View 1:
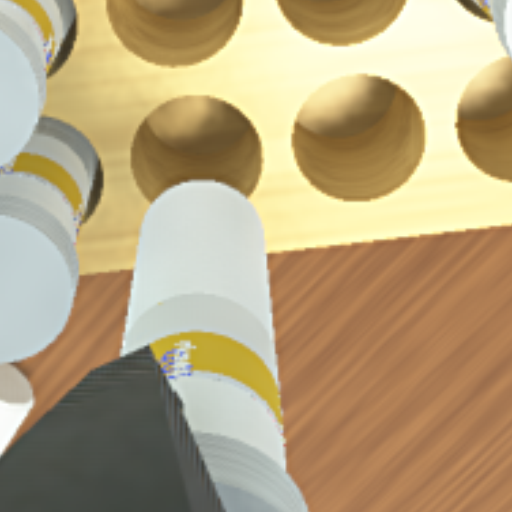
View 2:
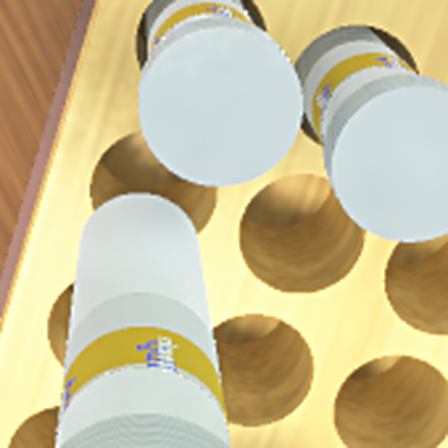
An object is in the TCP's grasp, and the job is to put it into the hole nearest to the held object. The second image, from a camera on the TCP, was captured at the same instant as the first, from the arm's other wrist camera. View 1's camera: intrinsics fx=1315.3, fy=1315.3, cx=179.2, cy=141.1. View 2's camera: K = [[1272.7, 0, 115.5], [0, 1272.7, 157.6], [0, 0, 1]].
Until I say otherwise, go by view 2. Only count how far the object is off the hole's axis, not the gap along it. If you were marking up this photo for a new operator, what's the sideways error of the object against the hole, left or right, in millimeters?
Left, 2.4 mm

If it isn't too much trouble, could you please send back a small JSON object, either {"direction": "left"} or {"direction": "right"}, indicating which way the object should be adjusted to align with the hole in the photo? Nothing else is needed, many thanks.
{"direction": "right"}

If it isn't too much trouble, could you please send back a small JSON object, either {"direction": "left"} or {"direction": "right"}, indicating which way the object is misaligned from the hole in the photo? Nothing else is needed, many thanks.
{"direction": "left"}
